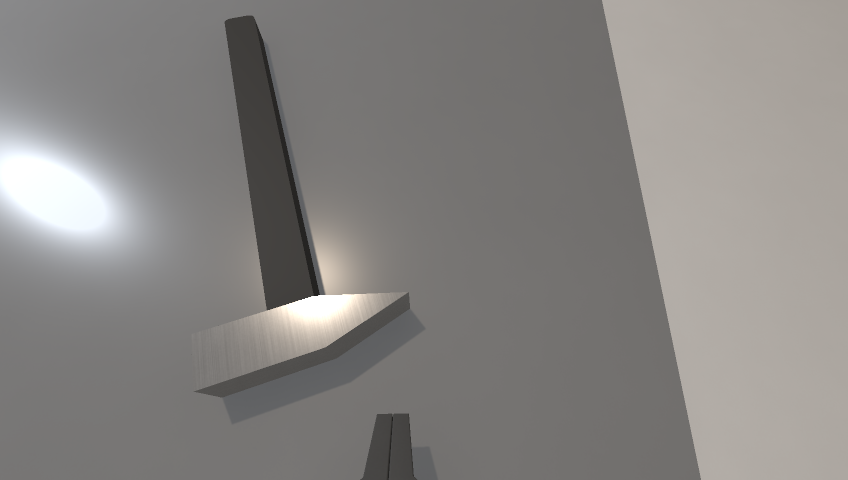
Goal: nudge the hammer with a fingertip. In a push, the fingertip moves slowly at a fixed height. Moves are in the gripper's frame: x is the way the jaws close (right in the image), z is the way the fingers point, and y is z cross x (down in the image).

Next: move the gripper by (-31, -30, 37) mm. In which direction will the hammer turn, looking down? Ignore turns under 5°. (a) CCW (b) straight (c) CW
a
